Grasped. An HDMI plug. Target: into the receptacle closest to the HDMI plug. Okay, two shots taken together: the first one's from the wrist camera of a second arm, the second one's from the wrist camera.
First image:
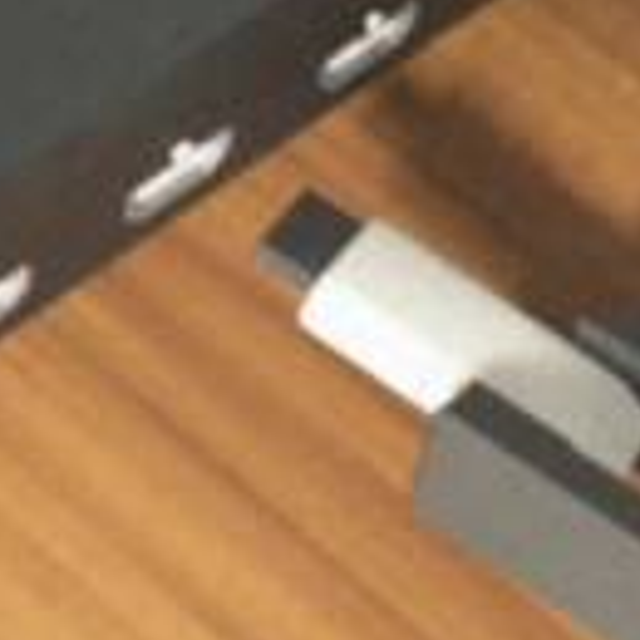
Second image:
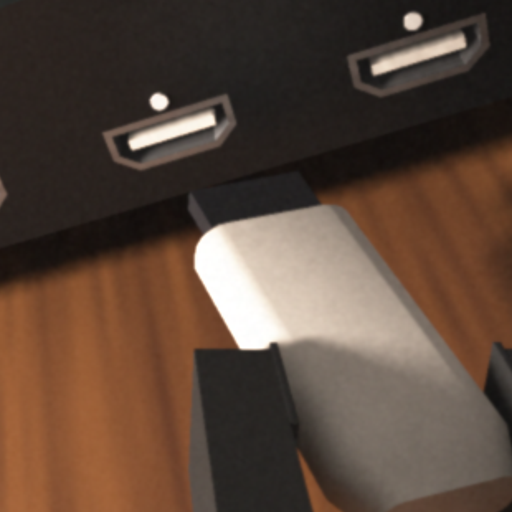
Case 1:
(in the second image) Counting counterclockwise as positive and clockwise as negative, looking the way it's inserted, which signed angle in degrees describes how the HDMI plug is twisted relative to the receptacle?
-19.7°
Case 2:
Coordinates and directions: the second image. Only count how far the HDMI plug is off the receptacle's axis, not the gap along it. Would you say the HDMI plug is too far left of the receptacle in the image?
No
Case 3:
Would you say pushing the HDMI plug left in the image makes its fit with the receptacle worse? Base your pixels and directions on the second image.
No
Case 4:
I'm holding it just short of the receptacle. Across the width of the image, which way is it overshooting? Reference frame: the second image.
To the right.
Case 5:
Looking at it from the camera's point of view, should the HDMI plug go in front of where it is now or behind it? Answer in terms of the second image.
front
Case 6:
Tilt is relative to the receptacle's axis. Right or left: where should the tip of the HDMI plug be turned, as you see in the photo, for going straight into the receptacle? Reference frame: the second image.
right
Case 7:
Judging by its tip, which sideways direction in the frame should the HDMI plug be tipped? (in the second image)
Right
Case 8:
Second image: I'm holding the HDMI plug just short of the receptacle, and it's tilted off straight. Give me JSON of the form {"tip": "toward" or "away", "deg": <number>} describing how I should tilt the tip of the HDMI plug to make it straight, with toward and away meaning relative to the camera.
{"tip": "away", "deg": 5.3}
